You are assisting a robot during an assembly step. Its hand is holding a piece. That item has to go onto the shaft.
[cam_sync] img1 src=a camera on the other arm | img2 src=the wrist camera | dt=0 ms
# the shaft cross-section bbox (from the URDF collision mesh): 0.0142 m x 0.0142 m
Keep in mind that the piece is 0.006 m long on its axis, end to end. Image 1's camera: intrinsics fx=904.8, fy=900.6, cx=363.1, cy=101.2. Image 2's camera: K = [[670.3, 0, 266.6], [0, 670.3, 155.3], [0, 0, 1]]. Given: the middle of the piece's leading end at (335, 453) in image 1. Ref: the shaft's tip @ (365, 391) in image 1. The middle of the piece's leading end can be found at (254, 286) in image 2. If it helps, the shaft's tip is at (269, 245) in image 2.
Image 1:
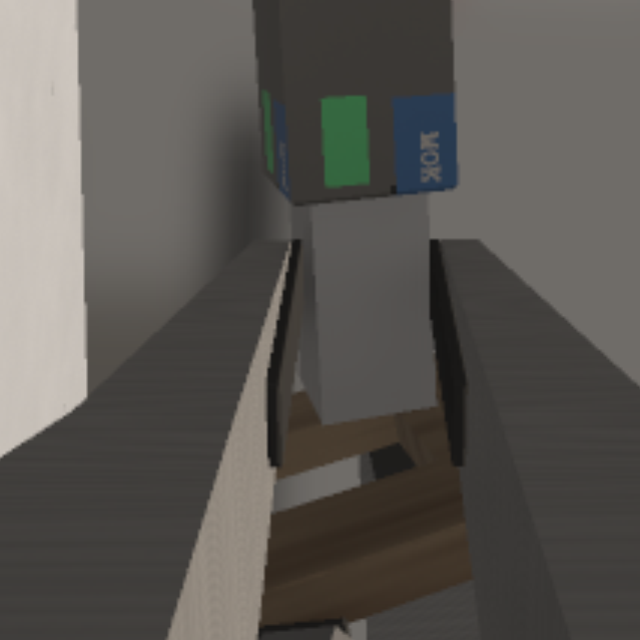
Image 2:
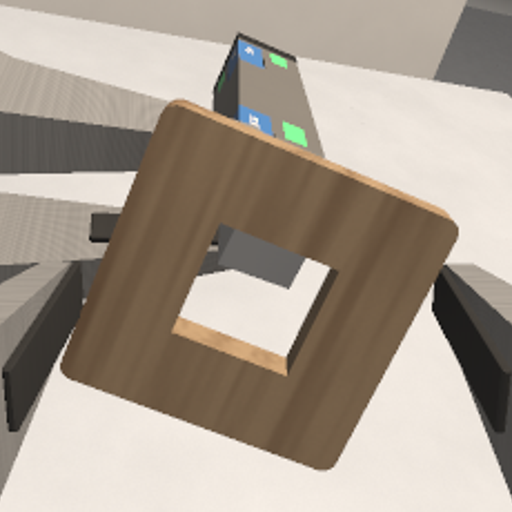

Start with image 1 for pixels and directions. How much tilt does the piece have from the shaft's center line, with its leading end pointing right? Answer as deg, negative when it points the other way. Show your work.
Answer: Leading end at (335, 453)
10 mm back along its center line: (351, 528)
If it were straight, that would be at (339, 527)
The difference has a component of 11.9 px right
At about 7.89 px/mm, that's 11.9 / 7.89 = 1.5 mm
Its tail end leans asin(1.5 / 10) = 9° that way, so its leading end points left
Final answer: -9
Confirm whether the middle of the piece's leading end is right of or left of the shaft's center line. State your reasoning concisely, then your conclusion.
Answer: Leading end at (335, 453), shaft at (365, 391)
Gap along the axis ≈ 6.9 mm
Pushed straight on, it lands at (332, 401)
Its miss has a component of 33.4 px left
Scale that way ≈ 7.93 px/mm
Offset = 33.4 / 7.93 = 4.2 mm
Final answer: Left
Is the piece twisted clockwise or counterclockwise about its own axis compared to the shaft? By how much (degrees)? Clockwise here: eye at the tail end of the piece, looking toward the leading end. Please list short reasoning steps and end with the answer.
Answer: Across its leading end, its midline runs from (132, 515) to (517, 396)
Matched to the shaft, that would run from (132, 516) to (517, 395)
So it's rolled about 1° counterclockwise
Final answer: Counterclockwise, 1 degree
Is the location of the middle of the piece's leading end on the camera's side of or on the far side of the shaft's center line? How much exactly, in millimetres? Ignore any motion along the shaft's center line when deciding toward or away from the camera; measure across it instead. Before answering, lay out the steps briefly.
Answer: Image 1: leading end at (335, 453), shaft at (365, 391)
Image 2: leading end at (254, 286), shaft at (269, 245)
Let g be the gap along the axis, d the offset away from image 1's camera, and s the offset to the right in image 1
s ≈ -4.2 mm
In image 1 it looks 7.2 mm out along the axis: 0.91 g - 0.41 d - 0.01 s = 7.2
In image 2 it looks -3.1 mm across the axis (right is positive): 0.96 d + 0.27 s = -3.1
Solving: g = 6.9 mm, d = -2.0 mm
Final answer: Camera's side, 2.0 mm
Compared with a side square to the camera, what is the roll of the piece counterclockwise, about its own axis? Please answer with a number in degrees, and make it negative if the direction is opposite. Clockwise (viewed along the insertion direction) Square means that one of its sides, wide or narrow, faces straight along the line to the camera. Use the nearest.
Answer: -7
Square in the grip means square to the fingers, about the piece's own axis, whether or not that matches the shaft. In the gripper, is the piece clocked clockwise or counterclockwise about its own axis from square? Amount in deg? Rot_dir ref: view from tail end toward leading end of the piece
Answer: Clockwise, 23 degrees
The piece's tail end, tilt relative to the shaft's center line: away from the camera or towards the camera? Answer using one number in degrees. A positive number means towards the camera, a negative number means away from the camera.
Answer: +4
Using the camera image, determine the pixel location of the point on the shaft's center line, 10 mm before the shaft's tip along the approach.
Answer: (368, 465)
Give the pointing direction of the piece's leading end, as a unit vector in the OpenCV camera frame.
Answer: [-0.20, -0.98, -0.05]
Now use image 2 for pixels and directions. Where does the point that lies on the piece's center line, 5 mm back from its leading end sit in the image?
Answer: (254, 299)
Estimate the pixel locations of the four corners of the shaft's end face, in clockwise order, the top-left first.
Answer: (249, 199), (322, 227), (288, 289), (217, 264)
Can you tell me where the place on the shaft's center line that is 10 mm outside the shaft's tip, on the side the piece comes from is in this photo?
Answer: (272, 277)
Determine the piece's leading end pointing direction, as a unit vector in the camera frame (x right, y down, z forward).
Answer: [-0.01, -0.25, 0.97]
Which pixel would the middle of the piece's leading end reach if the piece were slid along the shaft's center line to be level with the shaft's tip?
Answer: (253, 264)
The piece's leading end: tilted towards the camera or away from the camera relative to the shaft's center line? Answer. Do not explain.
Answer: Away
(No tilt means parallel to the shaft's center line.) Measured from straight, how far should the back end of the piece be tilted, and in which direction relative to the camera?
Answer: 9°, away from the camera
